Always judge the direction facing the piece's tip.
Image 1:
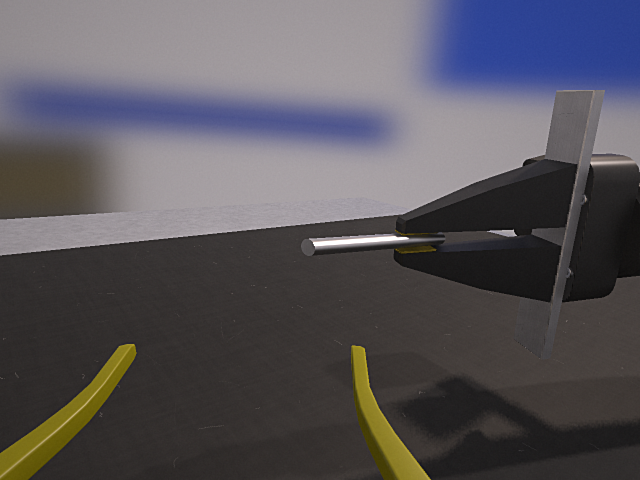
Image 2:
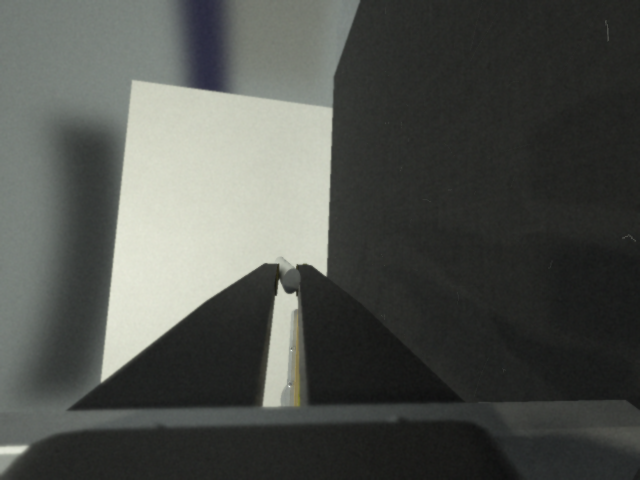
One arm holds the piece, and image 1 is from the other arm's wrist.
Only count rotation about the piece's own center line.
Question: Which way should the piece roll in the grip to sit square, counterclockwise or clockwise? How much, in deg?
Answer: Clockwise, 10.4°
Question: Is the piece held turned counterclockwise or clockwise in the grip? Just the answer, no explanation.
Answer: Counterclockwise
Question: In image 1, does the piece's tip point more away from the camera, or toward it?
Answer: Toward
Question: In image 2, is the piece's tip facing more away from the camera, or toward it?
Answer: Away
